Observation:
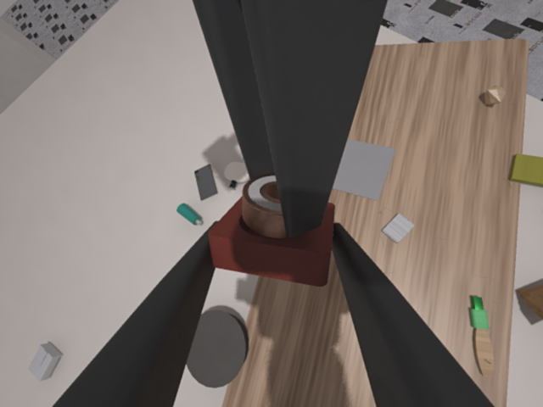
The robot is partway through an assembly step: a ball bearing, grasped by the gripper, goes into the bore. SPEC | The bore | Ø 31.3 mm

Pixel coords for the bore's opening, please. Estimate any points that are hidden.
[273, 219]

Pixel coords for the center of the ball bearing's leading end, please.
[277, 213]

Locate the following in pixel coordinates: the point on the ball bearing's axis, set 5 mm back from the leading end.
[278, 204]

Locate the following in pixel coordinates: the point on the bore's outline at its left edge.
[239, 219]

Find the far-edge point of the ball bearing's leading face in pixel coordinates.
[278, 193]

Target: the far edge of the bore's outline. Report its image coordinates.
[274, 205]

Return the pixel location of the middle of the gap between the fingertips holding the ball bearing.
[283, 205]

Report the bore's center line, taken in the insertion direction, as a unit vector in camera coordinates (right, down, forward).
[0.00, 0.91, 0.42]

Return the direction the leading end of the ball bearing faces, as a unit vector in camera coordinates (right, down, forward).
[-0.07, 0.81, 0.58]

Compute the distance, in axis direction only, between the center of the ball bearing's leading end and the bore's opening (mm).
4.9

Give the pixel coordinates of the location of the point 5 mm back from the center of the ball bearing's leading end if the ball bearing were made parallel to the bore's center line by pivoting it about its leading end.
[278, 203]

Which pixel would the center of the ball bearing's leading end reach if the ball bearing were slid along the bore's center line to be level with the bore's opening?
[277, 223]

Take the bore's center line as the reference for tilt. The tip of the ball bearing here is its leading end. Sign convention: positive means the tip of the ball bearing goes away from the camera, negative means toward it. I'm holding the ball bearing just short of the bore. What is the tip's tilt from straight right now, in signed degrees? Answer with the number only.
11

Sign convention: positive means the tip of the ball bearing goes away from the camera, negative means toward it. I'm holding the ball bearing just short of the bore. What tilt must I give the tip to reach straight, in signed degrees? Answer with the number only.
-11

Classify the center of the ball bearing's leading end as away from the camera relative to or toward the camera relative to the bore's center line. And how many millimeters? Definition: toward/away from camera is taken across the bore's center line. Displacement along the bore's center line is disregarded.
3.2 mm toward

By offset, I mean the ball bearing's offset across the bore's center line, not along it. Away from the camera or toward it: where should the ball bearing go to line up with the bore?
Away from it

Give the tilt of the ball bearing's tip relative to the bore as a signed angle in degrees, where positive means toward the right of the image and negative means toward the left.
-4°

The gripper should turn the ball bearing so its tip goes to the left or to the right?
So the tip goes to the right.
